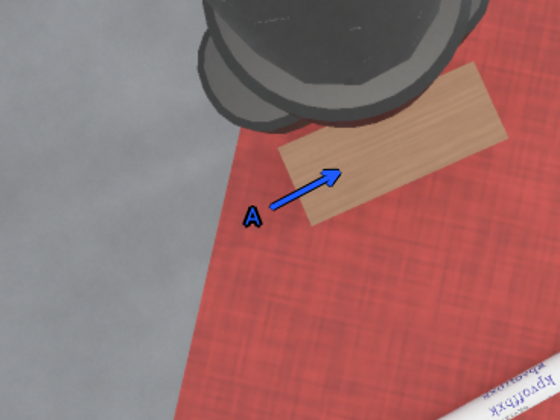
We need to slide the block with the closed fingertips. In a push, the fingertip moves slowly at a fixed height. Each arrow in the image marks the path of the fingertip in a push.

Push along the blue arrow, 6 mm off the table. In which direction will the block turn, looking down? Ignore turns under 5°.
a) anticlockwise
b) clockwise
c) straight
c
